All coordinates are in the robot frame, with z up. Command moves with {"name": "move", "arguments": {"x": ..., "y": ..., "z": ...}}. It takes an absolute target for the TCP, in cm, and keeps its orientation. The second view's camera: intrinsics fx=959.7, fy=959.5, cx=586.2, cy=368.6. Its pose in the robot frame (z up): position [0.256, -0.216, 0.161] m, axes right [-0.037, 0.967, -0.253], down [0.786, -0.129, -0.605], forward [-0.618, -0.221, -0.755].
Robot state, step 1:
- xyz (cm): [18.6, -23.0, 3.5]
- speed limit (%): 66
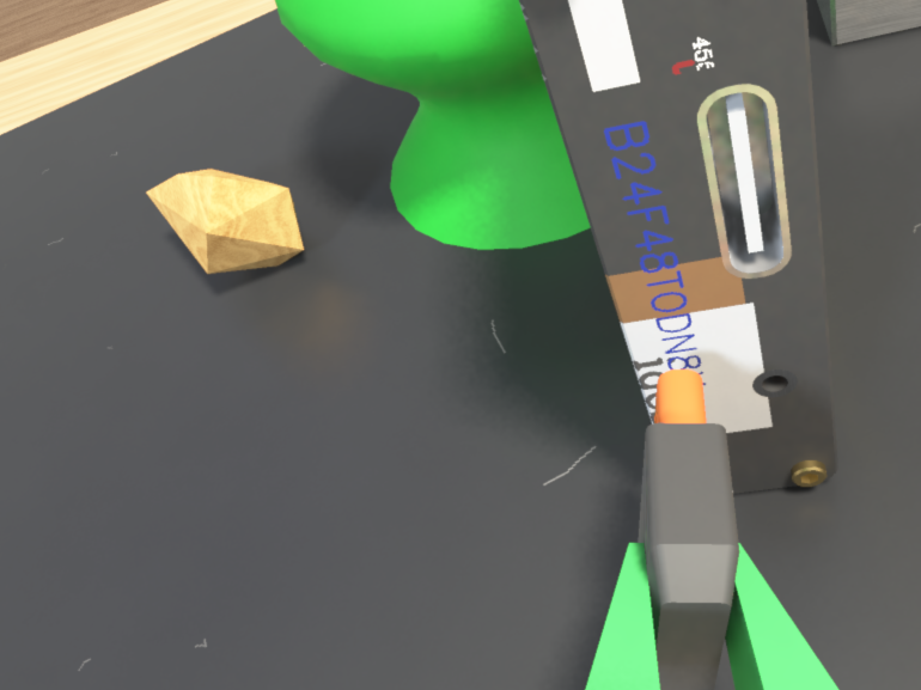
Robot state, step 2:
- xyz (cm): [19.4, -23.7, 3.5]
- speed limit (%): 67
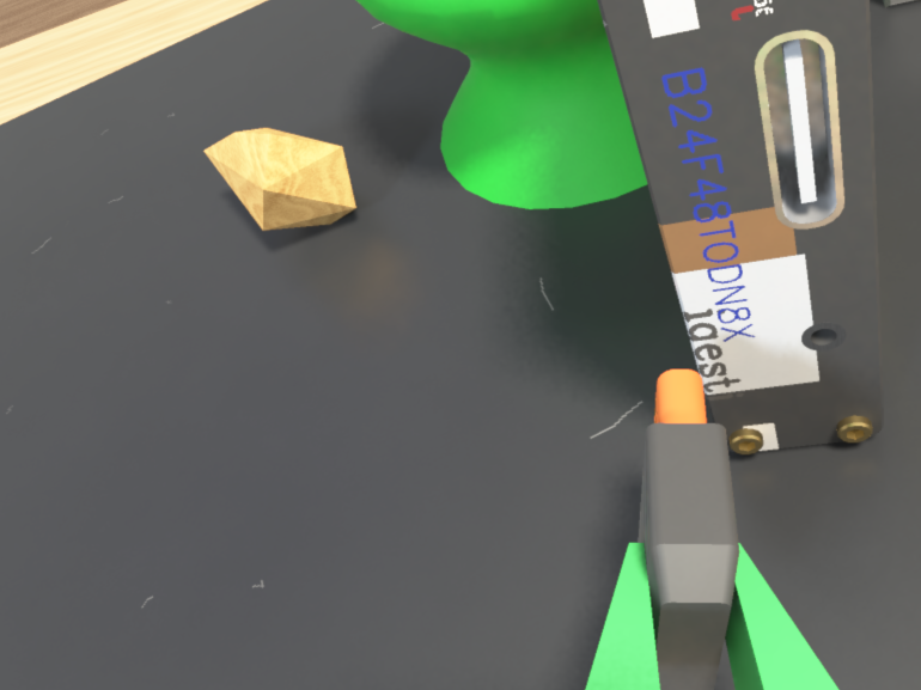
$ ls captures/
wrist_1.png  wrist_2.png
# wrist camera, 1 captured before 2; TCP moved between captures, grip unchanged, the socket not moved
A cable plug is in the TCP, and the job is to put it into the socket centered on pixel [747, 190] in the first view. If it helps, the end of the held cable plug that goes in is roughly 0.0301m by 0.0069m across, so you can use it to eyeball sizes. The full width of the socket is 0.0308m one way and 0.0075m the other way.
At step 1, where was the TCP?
[18.6, -23.0, 3.5]
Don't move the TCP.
{"name": "move", "arguments": {"x": 19.4, "y": -23.7, "z": 3.5}}
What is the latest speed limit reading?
67%
